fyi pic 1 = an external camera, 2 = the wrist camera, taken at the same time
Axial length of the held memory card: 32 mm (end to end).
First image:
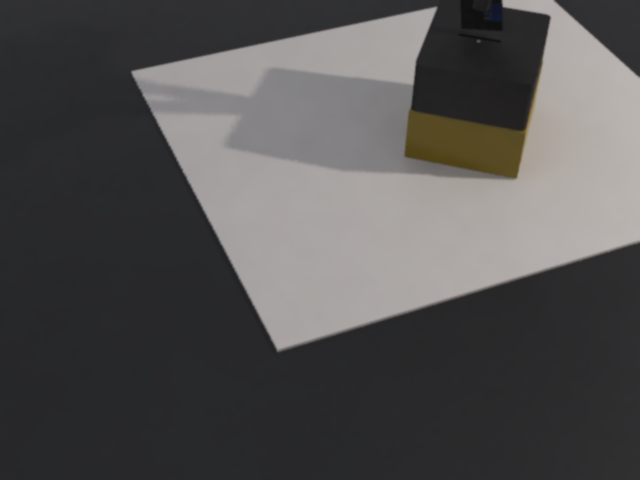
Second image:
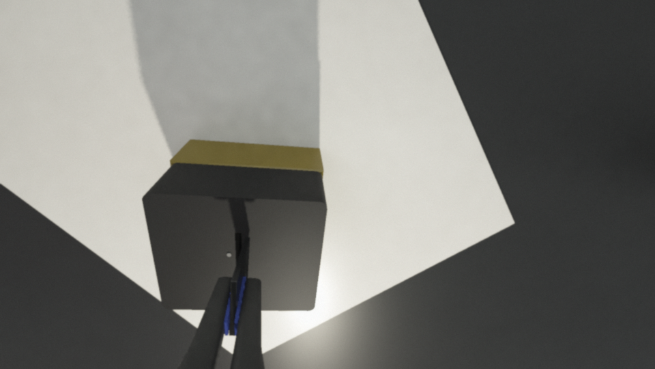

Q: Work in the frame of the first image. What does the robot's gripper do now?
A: Swing the held memory card's back end 8.5 degrees right, pivoting on its leading end. Turn it 2.0 degrees counterclockwise, as seen from its back end. Shift the held memory card 1 mm left and 4 mm to the near side. Then slide it straight in.
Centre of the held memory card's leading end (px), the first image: [482, 29]
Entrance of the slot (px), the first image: [479, 37]
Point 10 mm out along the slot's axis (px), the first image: [482, 22]
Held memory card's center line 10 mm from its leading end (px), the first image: [481, 13]
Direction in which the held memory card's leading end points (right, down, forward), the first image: [0.12, 0.76, 0.64]
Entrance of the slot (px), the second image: [238, 254]
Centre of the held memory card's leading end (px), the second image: [246, 260]
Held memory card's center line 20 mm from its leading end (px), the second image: [238, 288]
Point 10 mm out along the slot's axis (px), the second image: [234, 269]
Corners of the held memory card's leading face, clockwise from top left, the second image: [245, 236], [250, 237], [247, 282], [243, 282]
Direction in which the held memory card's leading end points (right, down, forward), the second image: [-0.08, -0.32, 0.95]
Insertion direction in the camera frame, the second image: [-0.07, -0.45, 0.89]
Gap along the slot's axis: 3 mm
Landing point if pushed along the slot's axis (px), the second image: [247, 255]
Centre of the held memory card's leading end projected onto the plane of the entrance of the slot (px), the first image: [481, 34]
